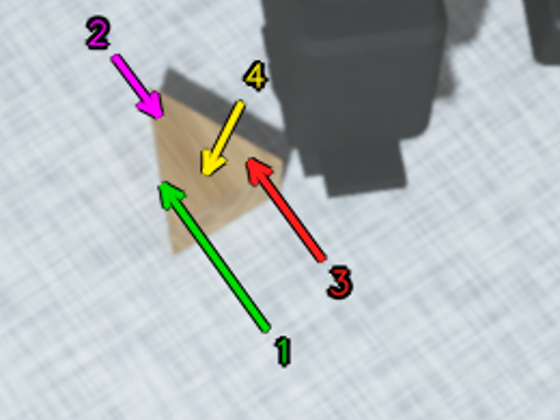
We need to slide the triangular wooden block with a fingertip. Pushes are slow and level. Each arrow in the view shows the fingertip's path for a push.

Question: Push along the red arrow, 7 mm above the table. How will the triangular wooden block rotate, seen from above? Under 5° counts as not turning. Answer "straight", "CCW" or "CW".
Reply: CCW
